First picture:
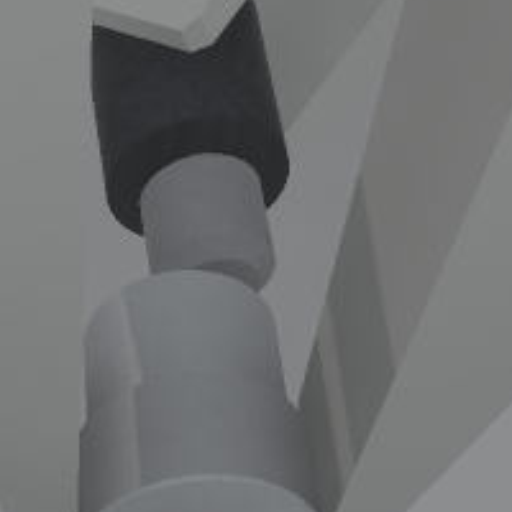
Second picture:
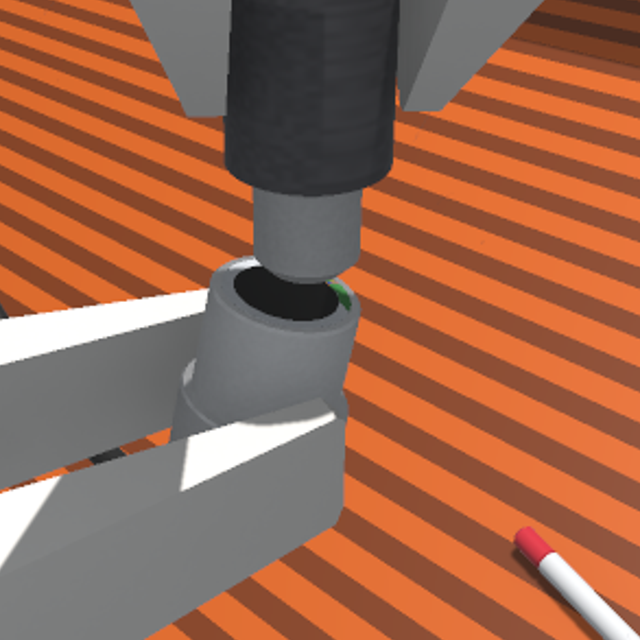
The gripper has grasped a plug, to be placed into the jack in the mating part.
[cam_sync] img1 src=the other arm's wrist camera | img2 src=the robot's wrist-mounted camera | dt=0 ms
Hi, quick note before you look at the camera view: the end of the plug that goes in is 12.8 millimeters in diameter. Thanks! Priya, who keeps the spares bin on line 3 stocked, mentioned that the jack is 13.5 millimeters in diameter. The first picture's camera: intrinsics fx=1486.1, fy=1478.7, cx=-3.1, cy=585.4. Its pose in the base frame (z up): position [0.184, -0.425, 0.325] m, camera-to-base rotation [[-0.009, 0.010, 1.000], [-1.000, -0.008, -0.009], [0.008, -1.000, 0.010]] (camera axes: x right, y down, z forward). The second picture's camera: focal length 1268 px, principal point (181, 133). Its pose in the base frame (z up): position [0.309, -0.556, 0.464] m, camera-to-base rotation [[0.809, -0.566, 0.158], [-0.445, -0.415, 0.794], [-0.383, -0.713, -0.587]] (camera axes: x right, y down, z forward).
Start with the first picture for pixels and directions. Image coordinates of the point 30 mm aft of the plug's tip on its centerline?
(177, 72)
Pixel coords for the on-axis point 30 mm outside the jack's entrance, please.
(160, 149)
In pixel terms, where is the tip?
(216, 287)
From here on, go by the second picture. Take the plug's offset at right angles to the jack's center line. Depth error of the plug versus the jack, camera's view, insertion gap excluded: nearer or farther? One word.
nearer
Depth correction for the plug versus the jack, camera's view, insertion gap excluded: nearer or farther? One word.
farther
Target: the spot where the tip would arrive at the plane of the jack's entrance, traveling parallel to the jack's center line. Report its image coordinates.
(296, 310)
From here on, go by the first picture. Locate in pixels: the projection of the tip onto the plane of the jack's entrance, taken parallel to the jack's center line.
(221, 332)
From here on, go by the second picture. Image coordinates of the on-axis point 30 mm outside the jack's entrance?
(333, 70)
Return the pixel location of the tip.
(306, 265)
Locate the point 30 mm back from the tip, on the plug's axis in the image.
(309, 28)
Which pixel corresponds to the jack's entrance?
(286, 292)
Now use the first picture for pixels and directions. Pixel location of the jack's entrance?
(178, 339)
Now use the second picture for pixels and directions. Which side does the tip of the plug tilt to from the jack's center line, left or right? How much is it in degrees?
Right, 10°
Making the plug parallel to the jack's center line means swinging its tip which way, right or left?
Left
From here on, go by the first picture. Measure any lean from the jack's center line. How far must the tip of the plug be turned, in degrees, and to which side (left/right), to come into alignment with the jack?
3 degrees, left
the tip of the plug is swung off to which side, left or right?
right
